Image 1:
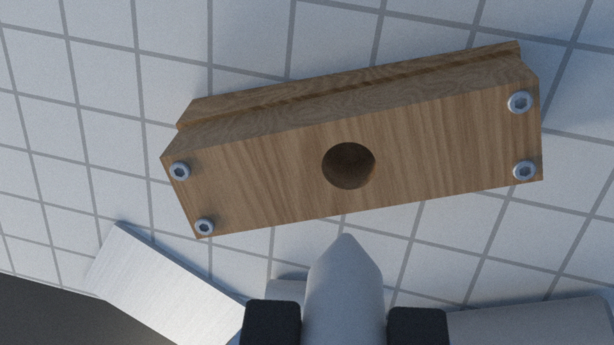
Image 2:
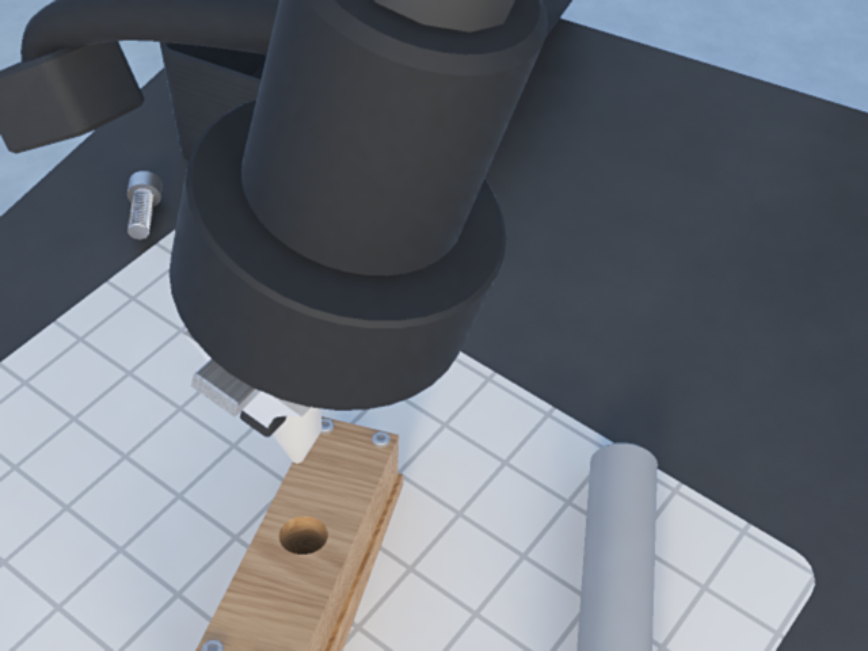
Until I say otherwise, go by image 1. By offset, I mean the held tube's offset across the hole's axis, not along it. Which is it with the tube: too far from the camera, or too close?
Too close to the camera, 1.1 mm.
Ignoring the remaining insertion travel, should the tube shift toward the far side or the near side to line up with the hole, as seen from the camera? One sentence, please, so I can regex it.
It should shift toward the far side.
